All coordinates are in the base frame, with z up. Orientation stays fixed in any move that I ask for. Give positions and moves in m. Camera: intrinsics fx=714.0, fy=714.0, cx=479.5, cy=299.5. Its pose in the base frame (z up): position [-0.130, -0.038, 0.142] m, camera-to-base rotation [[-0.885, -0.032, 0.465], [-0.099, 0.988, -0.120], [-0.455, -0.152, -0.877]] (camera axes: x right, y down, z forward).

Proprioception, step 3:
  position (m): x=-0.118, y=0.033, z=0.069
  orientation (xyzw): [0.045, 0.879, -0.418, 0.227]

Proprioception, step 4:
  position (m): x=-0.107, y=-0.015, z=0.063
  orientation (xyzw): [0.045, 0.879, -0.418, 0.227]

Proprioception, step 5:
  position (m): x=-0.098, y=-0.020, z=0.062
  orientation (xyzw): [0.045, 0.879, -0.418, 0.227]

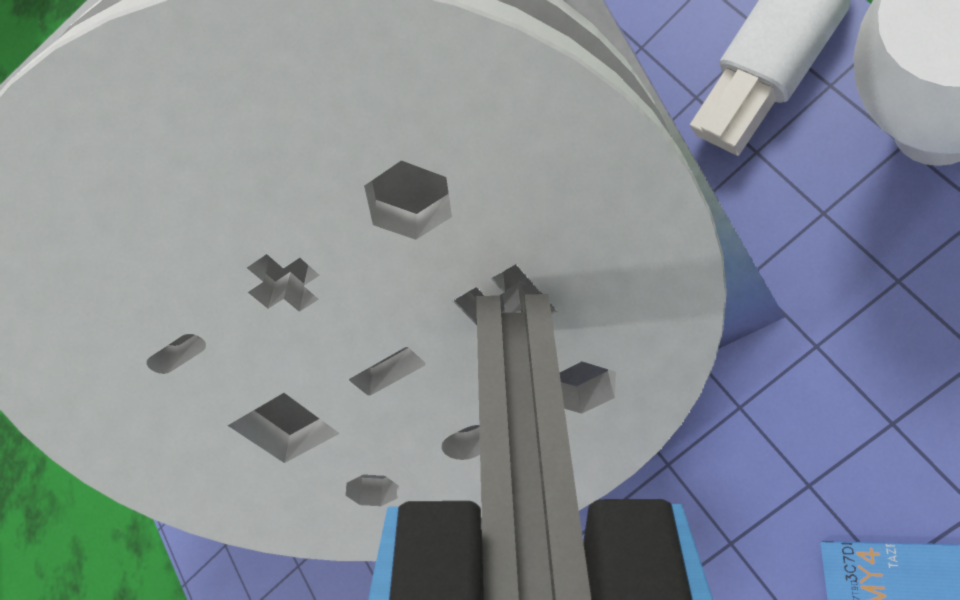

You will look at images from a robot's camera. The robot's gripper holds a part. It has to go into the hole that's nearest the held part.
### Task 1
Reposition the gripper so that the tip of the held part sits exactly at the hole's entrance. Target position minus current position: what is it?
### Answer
x=0.002, y=-0.003, z=-0.001
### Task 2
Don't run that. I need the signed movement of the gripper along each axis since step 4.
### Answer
x=0.009, y=-0.005, z=-0.001
